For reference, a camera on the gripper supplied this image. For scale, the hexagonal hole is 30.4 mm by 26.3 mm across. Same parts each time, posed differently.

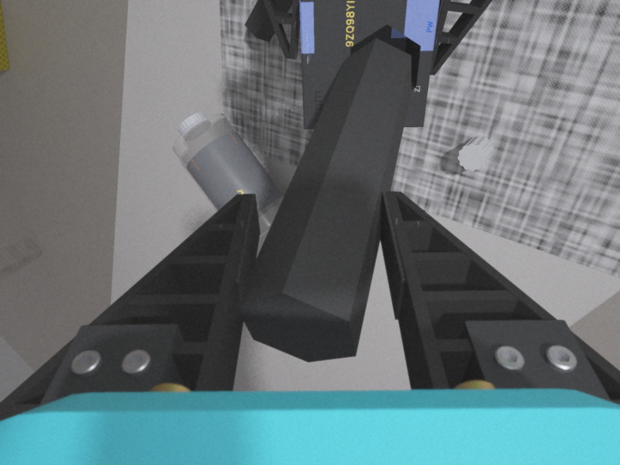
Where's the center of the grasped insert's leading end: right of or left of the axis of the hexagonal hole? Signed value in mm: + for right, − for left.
-3
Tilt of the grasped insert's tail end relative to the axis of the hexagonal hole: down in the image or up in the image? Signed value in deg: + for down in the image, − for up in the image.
15
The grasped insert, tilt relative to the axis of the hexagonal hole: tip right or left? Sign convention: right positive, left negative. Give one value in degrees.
15
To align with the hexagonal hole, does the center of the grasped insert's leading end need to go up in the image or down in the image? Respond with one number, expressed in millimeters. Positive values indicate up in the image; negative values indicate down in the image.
2
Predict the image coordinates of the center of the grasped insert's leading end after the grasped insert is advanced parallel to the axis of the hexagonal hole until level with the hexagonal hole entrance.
(377, 72)

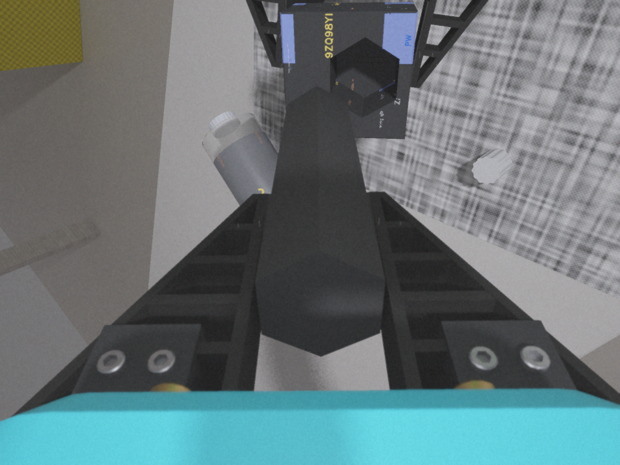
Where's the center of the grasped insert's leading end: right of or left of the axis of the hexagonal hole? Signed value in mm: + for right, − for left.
-13
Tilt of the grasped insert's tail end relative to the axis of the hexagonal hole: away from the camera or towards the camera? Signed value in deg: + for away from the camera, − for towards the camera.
-2
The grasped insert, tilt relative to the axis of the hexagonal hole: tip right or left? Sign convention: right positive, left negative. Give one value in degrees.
-7
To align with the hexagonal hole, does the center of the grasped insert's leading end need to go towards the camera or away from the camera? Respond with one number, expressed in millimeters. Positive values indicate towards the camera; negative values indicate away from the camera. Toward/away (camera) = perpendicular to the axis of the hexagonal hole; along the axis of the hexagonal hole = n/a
20
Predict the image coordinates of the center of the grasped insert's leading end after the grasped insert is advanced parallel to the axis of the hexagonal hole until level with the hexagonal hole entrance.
(318, 118)

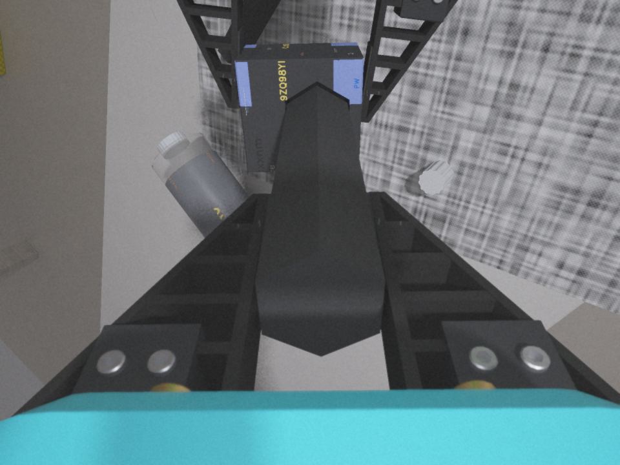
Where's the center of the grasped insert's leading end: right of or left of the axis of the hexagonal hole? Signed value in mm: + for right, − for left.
0
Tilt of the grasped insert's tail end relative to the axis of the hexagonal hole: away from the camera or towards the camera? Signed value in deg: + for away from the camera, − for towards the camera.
0
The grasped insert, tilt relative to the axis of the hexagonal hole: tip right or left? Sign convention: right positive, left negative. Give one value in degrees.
0
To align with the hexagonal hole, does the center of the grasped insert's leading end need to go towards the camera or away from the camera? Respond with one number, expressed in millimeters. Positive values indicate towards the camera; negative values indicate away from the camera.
0
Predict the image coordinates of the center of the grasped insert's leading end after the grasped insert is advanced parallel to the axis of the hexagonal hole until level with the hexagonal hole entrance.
(317, 118)

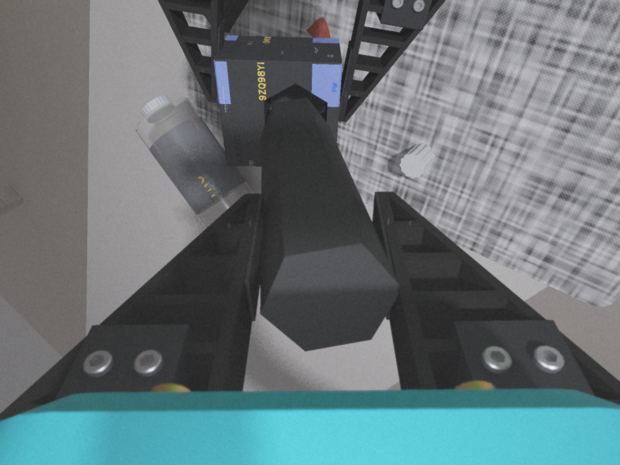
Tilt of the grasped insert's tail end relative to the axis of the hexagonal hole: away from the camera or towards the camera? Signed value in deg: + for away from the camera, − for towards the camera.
-10
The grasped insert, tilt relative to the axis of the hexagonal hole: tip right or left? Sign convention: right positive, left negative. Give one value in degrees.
-5
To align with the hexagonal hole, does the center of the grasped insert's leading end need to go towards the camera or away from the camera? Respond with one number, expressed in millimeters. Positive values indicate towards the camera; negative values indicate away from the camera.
2
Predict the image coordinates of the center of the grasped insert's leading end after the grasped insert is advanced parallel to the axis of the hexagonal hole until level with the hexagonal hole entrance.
(295, 123)
